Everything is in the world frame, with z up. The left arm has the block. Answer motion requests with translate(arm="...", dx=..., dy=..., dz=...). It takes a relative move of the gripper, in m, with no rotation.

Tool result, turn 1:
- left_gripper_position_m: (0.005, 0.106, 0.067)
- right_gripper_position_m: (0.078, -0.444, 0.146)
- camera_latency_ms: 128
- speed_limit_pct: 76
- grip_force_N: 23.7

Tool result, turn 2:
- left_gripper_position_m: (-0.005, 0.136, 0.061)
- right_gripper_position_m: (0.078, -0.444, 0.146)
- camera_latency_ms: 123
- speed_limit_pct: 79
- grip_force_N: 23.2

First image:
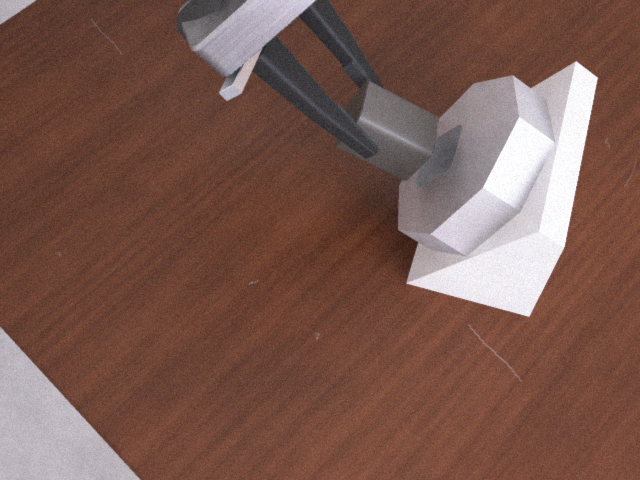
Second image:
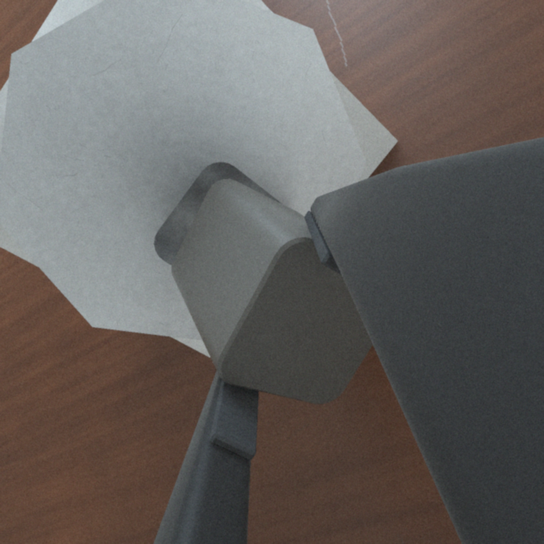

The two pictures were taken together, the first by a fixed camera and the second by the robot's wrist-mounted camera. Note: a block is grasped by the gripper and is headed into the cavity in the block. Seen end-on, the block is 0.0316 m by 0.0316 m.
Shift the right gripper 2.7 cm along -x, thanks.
translate(arm="right", dx=-0.027, dy=0.000, dz=0.000)
